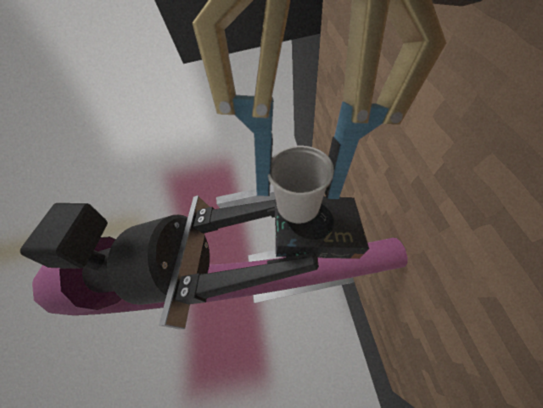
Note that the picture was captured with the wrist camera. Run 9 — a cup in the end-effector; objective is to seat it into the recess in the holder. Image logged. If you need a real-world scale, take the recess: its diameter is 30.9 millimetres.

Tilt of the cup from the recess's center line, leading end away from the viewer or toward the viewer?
Away
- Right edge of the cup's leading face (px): [318, 209]
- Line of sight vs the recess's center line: 36 degrees
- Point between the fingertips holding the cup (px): [296, 191]
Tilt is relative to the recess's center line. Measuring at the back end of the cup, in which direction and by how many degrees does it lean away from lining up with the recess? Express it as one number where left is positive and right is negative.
+6°
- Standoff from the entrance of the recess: 7 mm
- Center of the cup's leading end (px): [298, 204]
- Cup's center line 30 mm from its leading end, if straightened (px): [307, 170]
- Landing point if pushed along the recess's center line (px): [296, 211]
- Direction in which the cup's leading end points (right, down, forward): [0.07, 0.56, 0.83]
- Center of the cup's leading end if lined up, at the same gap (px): [312, 211]
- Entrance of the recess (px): [310, 218]
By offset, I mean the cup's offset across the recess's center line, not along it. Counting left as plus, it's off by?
10 mm
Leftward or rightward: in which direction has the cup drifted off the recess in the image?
Leftward
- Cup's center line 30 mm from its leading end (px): [299, 172]
